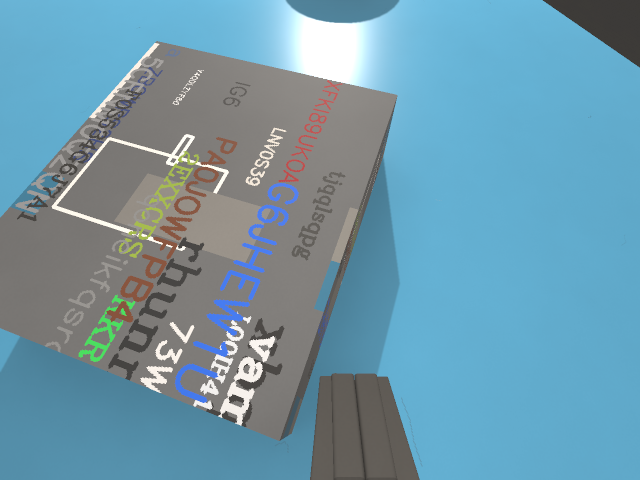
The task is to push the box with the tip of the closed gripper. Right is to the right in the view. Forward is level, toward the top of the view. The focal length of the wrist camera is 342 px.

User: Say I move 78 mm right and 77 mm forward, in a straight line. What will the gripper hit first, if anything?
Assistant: Nothing

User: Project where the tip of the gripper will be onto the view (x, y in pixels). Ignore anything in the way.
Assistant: [528, 203]

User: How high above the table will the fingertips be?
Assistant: 37 mm

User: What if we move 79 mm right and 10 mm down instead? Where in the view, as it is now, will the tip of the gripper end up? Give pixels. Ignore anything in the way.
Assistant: [575, 403]

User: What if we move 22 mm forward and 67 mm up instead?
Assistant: [376, 258]
